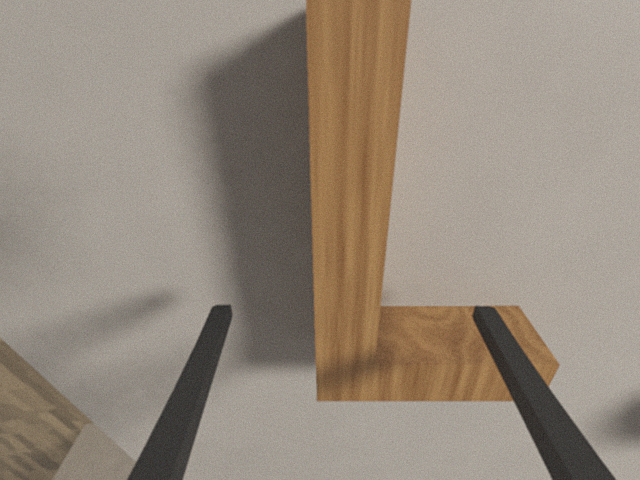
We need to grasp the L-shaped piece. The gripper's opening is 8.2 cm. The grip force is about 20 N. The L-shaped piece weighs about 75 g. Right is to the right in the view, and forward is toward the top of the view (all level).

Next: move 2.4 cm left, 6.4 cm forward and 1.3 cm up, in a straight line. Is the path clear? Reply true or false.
true

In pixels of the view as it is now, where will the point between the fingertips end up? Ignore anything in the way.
(259, 129)

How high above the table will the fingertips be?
3.8 cm
